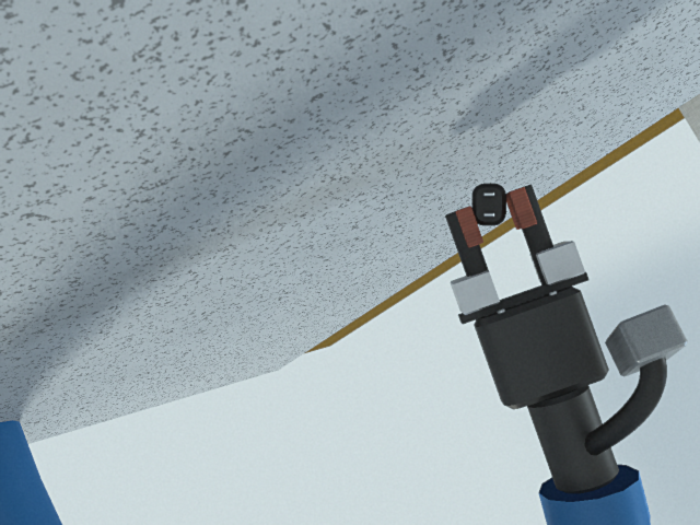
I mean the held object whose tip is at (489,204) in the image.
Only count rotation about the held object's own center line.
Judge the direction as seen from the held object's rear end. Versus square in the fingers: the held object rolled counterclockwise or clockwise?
Counterclockwise

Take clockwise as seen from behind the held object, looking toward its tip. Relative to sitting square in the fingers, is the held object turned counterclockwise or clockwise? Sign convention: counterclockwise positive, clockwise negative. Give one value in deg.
19.4

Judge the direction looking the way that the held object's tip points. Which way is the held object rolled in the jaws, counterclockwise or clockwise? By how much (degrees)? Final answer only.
19.4° counterclockwise

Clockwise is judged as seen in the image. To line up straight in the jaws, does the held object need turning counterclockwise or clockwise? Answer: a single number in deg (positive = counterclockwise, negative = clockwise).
19.4
